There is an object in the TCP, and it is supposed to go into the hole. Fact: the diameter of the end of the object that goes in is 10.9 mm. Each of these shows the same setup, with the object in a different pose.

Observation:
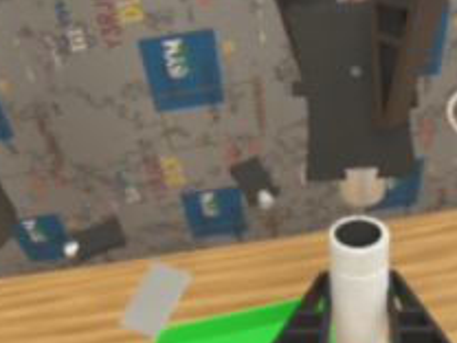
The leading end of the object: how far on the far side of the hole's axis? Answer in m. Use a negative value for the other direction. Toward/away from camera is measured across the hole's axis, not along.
0.0031
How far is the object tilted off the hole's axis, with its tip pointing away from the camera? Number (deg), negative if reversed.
0
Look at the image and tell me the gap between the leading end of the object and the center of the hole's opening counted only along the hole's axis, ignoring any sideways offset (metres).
0.0100 m

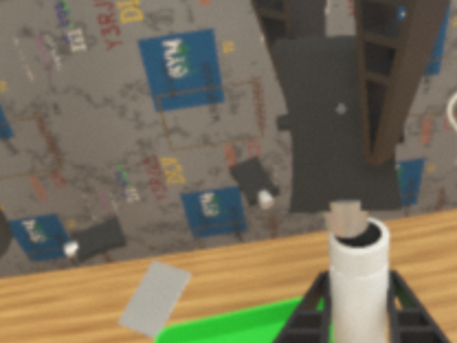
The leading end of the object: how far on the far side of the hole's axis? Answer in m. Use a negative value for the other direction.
-0.0008
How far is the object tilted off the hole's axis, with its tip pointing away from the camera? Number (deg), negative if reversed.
2
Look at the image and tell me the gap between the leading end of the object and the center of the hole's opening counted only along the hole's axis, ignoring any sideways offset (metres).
0.0037 m

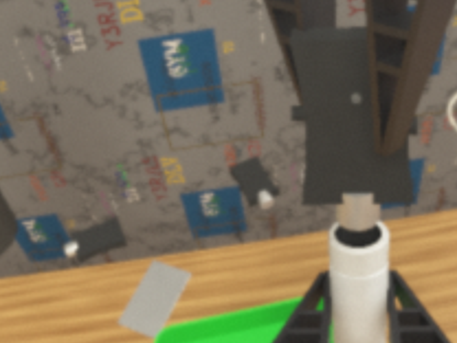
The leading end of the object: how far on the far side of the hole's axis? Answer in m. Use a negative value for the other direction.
0.0000
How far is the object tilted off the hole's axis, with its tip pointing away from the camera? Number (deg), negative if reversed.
0
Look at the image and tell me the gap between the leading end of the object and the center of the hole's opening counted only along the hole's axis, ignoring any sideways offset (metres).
0.0049 m

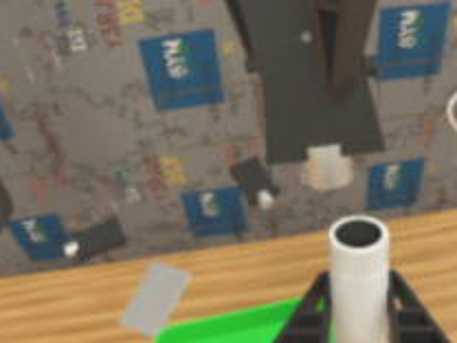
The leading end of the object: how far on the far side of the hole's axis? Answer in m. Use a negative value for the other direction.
-0.0034
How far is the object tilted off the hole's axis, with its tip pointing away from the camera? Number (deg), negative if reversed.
-9
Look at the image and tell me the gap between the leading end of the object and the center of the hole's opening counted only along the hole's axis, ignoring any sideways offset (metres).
0.0186 m

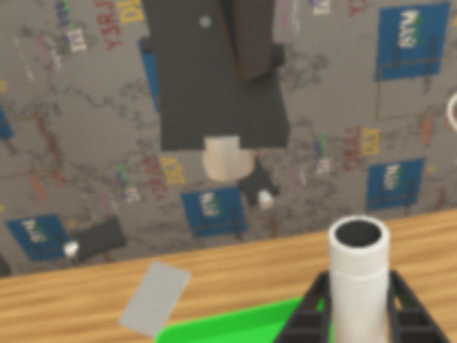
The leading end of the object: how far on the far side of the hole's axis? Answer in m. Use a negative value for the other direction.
-0.0085
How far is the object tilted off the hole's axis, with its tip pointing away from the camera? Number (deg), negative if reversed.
0
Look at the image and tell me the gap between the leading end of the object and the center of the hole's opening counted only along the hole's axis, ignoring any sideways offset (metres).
0.0273 m

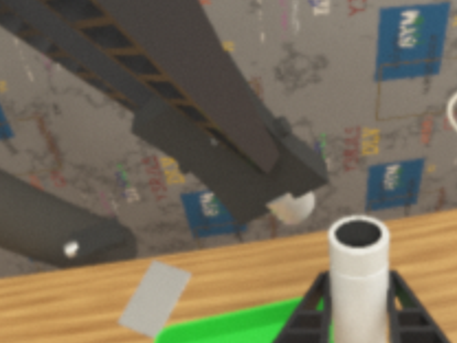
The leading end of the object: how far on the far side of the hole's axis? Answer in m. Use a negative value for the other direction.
0.0086
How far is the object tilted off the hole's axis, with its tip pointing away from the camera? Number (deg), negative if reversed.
16
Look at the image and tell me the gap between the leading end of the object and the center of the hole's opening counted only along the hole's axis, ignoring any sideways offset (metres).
0.0030 m

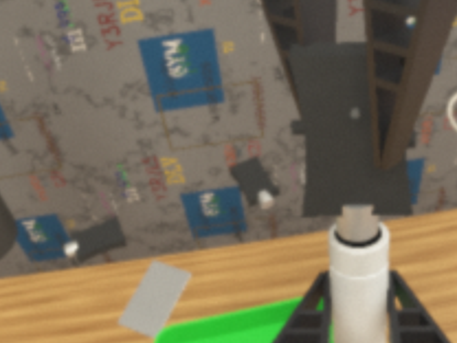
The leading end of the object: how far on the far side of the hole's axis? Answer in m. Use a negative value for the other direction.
0.0001
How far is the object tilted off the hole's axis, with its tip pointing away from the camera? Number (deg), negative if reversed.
0
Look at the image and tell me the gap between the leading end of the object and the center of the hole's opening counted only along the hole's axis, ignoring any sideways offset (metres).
0.0014 m
